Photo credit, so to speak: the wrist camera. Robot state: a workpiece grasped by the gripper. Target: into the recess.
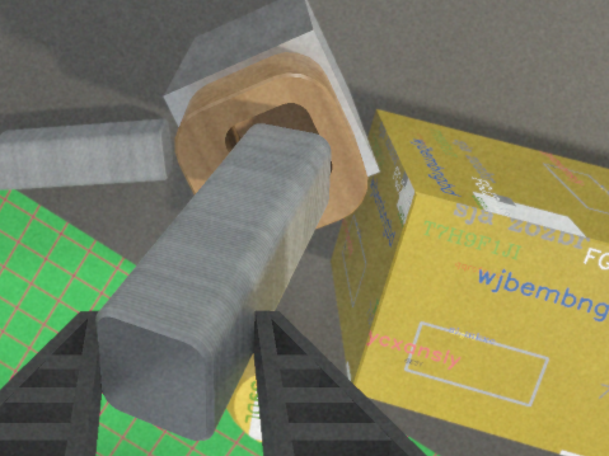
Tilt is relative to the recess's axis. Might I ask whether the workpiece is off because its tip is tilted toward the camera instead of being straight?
Yes

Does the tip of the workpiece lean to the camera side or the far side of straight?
It leans to the camera side, by 7°.
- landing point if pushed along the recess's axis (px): (288, 155)

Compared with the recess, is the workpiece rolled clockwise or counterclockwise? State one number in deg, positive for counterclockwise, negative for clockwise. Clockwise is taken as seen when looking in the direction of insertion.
-27
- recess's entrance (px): (278, 153)
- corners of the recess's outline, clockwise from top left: (218, 131), (301, 96), (339, 176), (256, 209)
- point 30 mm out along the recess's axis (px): (279, 210)

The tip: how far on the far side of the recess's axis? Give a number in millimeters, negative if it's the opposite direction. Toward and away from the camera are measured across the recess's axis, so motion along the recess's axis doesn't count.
+0.5

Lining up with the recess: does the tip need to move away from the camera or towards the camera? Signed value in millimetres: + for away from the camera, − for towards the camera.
-0.5
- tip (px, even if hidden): (288, 165)

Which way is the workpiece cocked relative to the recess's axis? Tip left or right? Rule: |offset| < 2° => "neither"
right

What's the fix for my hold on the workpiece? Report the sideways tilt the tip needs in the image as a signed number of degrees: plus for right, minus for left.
-19°
